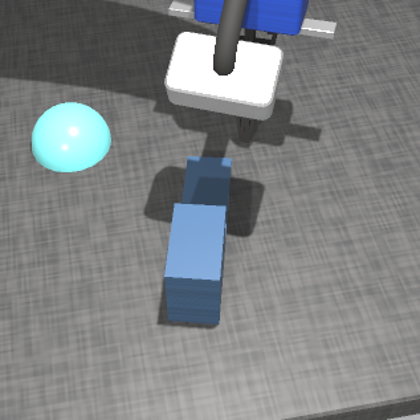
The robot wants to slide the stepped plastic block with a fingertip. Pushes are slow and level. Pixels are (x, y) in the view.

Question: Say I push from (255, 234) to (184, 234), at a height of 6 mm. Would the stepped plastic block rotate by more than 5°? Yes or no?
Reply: Yes
